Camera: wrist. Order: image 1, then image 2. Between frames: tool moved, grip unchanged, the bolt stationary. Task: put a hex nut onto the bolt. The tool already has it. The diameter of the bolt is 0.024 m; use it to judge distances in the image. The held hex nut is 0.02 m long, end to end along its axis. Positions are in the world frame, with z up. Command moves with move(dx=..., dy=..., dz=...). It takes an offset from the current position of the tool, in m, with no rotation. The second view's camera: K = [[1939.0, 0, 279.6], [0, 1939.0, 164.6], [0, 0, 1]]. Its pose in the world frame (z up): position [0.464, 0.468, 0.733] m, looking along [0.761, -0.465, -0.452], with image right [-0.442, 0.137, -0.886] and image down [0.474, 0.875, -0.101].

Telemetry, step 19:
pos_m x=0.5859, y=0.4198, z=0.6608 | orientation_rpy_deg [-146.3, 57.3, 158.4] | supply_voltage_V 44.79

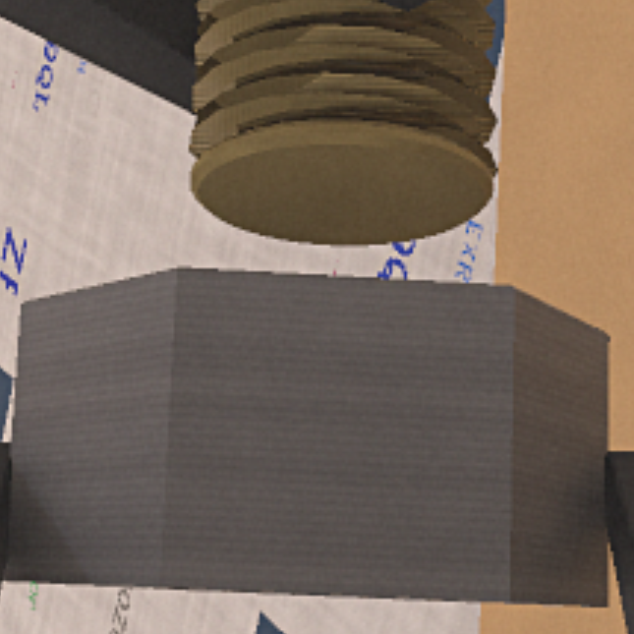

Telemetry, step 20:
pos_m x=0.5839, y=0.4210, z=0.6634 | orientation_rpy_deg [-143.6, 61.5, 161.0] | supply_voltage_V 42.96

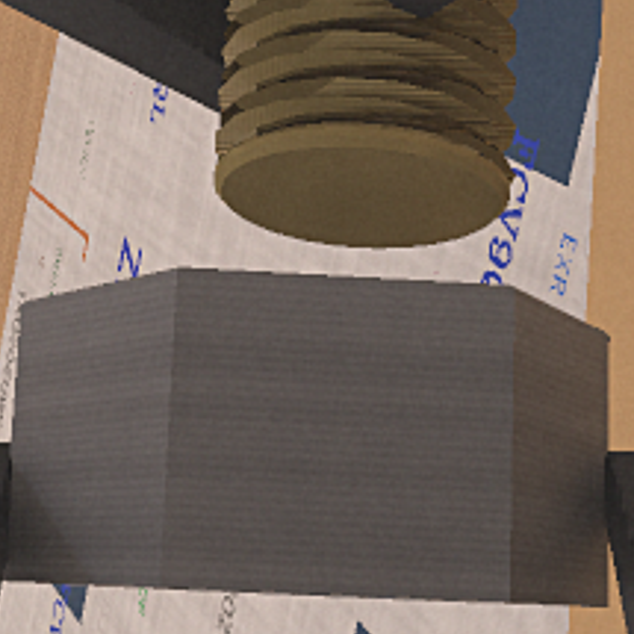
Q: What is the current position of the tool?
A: x=0.5839, y=0.4210, z=0.6634
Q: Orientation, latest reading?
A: [-143.6, 61.5, 161.0]
